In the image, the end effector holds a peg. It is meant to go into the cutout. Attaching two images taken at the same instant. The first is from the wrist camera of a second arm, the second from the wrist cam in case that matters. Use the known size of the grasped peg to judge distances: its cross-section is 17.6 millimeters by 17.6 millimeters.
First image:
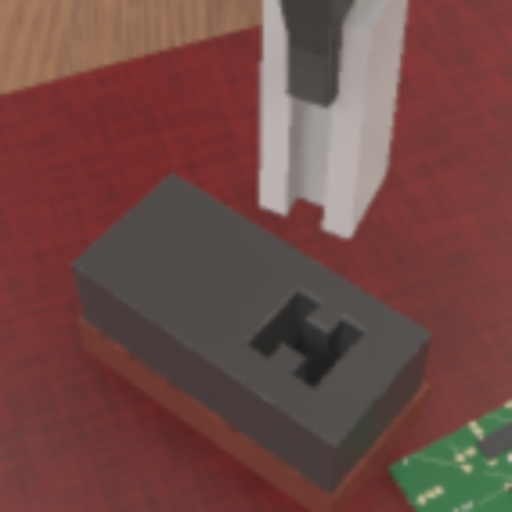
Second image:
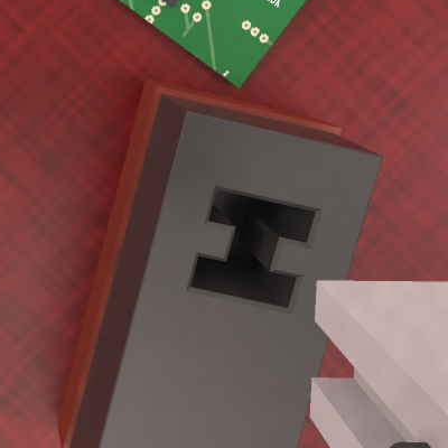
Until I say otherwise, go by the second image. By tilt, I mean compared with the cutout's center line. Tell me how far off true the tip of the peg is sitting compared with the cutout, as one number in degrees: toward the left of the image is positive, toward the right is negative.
-3°
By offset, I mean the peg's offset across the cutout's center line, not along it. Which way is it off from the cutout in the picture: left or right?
Right
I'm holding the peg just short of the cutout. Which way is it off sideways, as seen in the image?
Right.
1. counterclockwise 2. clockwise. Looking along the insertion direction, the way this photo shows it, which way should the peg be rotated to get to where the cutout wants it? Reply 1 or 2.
2
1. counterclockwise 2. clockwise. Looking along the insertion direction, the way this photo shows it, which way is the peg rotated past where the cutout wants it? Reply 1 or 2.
1
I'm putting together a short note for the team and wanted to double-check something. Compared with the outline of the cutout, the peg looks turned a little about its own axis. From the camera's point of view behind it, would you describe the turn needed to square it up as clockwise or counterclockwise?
Clockwise
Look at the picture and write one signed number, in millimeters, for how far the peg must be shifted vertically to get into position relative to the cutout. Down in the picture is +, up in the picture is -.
+3 mm
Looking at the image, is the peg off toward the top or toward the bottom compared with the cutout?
It's off toward the top of the image.
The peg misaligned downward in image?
No
